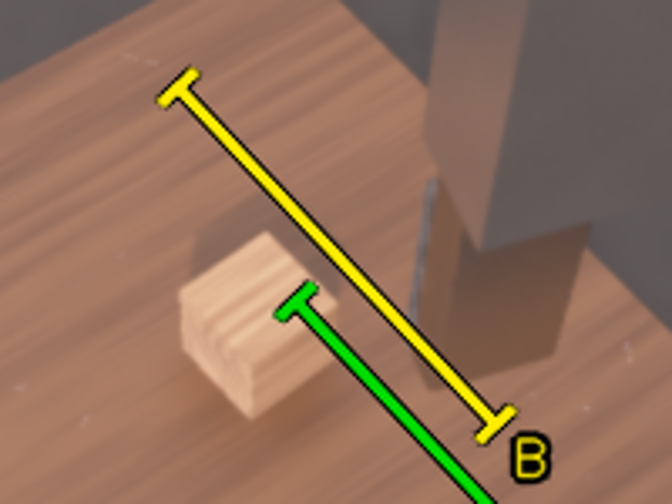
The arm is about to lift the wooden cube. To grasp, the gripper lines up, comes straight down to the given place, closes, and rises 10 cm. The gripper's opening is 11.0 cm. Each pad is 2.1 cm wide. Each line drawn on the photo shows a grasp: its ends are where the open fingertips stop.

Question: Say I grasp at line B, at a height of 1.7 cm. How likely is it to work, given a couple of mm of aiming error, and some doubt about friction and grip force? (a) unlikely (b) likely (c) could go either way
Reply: a
